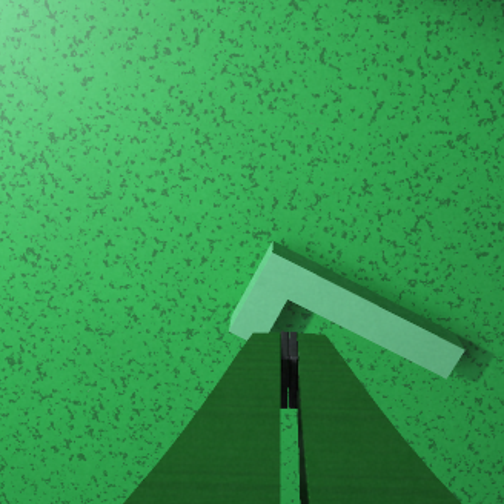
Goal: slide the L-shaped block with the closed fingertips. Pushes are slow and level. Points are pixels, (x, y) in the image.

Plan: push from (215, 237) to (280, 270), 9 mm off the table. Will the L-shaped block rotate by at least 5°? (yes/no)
no
